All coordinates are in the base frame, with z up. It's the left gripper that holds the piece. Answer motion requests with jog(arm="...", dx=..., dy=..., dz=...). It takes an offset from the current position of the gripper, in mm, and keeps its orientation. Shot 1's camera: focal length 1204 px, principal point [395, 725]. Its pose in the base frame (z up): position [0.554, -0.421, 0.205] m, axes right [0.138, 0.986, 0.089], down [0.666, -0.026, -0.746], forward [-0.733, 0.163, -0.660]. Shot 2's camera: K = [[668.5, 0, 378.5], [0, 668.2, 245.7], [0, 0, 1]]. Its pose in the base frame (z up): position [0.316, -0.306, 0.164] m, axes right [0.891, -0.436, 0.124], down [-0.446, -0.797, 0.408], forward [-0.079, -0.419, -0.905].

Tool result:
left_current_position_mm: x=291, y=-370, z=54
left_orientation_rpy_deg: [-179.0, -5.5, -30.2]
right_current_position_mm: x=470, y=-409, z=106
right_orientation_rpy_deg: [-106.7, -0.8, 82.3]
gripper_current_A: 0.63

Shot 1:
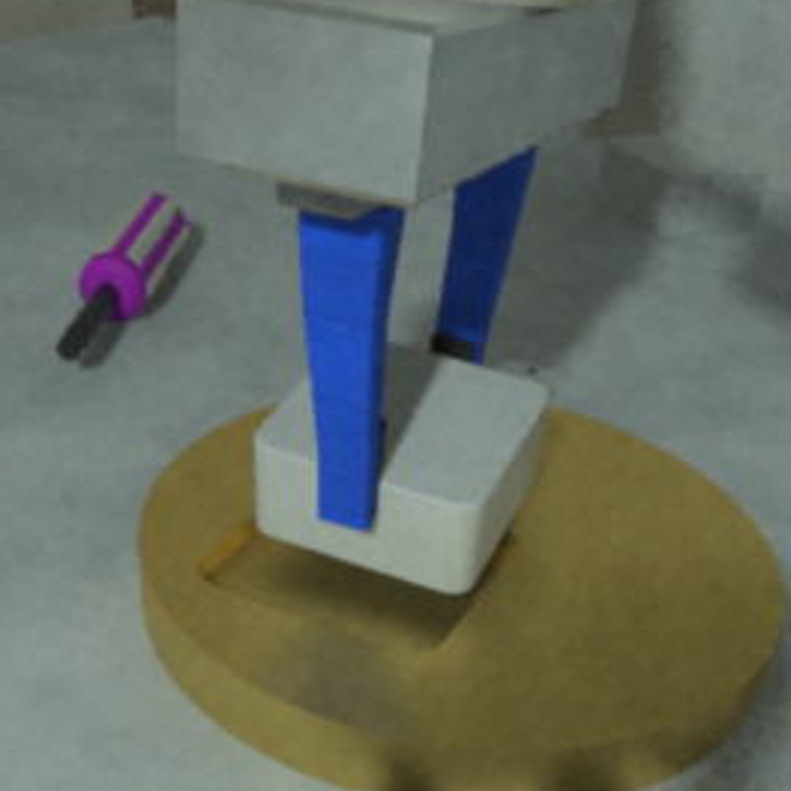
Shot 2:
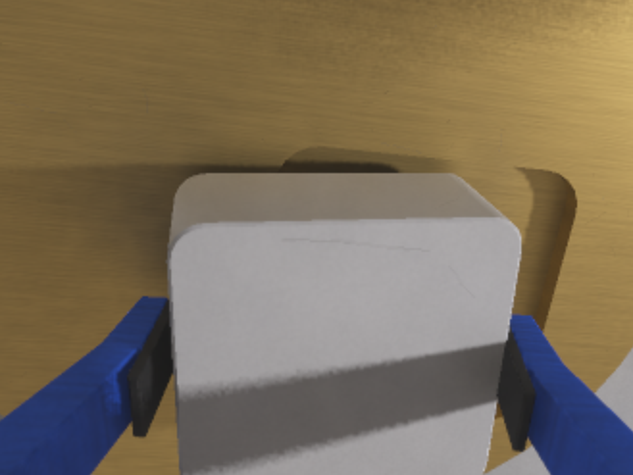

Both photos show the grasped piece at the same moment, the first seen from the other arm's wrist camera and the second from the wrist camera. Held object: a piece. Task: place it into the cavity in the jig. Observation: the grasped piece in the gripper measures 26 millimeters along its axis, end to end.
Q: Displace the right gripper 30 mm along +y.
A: jog(arm="right", dx=0, dy=30, dz=0)

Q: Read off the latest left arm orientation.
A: [-179.0, -5.5, -30.2]
